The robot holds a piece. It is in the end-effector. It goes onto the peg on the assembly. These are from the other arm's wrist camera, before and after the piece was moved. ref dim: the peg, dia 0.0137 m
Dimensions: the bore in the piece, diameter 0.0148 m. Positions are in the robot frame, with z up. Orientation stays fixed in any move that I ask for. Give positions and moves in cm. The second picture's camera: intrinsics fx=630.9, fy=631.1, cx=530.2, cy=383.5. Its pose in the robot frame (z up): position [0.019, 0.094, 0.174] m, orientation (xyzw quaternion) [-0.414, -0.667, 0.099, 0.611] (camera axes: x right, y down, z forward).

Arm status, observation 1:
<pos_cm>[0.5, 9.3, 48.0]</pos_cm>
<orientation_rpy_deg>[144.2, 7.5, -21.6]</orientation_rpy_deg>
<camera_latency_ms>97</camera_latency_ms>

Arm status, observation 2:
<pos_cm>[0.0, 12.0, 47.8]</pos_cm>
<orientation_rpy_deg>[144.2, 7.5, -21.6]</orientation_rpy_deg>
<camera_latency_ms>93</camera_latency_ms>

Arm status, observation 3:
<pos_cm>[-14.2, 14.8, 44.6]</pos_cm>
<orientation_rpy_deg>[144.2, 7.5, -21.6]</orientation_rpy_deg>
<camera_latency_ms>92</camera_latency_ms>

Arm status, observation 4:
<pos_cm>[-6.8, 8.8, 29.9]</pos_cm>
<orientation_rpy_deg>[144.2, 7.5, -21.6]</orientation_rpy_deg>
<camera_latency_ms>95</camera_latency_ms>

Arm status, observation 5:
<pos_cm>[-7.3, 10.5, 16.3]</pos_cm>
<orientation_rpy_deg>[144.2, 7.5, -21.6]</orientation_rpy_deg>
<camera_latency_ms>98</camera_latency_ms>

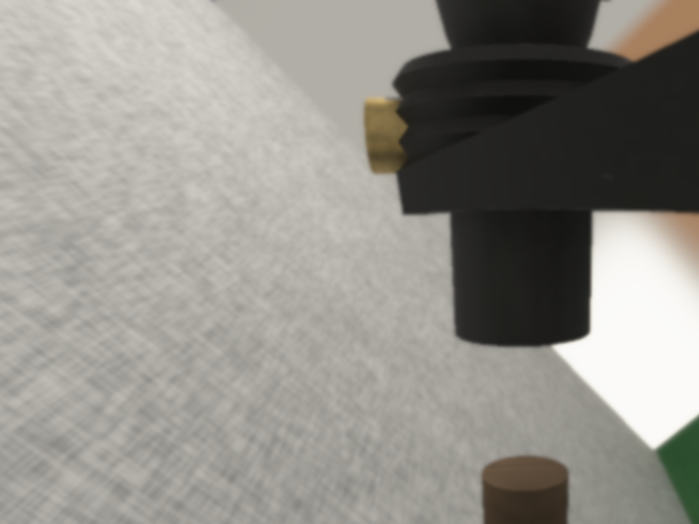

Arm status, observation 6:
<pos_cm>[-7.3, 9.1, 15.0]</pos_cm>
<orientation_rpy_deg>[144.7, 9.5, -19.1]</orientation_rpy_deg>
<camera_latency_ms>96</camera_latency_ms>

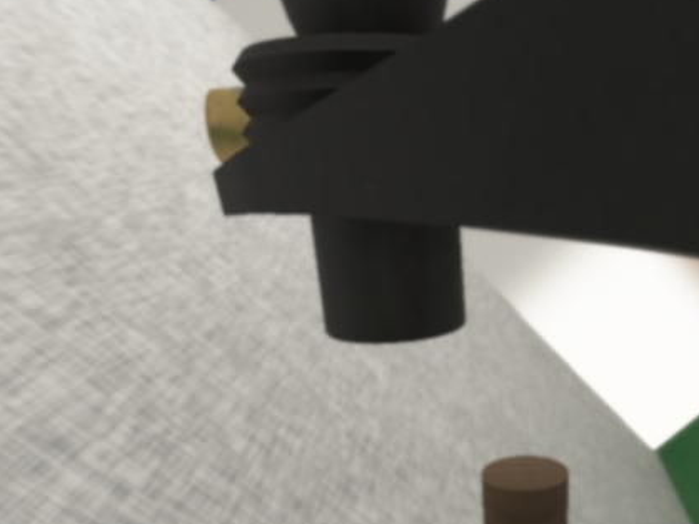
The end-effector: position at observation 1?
[0.5, 9.3, 48.0]
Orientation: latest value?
[144.7, 9.5, -19.1]
